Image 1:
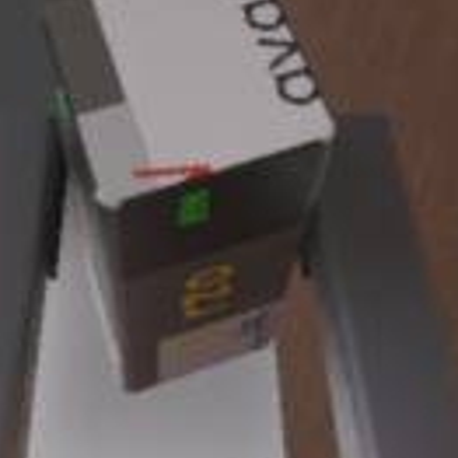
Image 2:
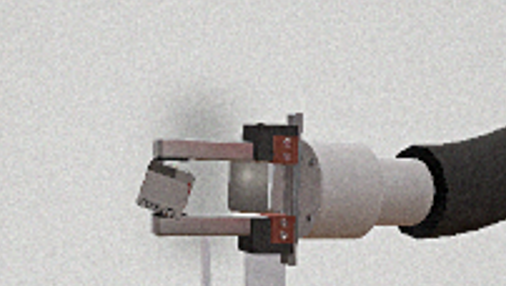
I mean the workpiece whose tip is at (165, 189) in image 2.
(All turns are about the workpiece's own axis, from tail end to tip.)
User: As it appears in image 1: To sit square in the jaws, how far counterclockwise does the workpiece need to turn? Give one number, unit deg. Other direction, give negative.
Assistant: -18.0
